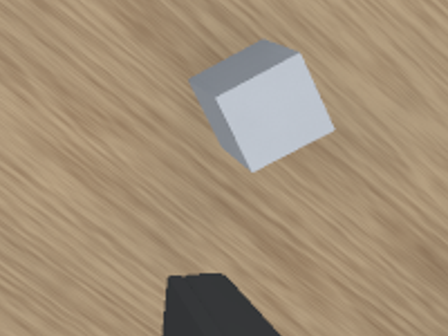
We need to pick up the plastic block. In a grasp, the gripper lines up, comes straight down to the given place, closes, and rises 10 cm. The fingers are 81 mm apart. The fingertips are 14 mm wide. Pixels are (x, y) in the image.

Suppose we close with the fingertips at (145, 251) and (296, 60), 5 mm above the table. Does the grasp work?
Yes.
